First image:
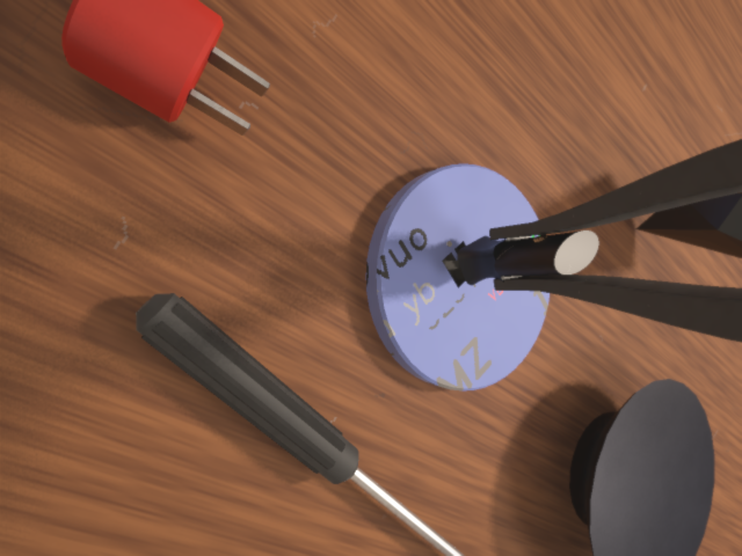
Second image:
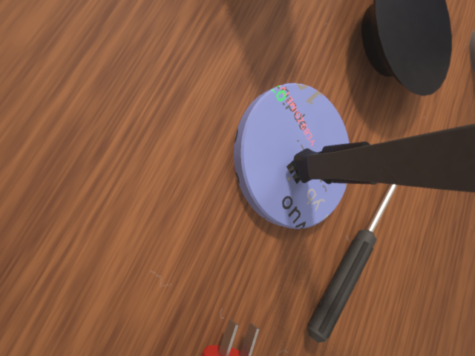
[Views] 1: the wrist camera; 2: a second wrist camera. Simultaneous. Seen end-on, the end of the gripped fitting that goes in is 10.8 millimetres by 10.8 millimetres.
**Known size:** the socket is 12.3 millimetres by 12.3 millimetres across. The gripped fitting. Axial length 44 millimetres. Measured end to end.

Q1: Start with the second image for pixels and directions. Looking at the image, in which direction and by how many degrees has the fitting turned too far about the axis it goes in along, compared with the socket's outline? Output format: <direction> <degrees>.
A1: clockwise 12

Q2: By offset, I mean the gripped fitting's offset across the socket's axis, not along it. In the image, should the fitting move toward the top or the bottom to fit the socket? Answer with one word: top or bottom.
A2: bottom

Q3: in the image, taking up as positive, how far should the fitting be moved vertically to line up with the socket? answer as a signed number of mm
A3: -1.6 mm

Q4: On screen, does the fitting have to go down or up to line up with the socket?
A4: Down

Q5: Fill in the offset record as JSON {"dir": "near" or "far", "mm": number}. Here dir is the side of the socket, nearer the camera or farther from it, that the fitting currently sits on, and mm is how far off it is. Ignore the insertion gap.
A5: {"dir": "near", "mm": 1.1}

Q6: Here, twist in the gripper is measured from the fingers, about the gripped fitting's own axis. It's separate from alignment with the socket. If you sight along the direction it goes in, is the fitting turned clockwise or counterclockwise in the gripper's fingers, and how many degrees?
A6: Counterclockwise, 19 degrees

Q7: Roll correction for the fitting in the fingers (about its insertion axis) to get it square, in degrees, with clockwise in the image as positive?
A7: 19°

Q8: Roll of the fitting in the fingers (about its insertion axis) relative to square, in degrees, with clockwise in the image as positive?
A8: -19°
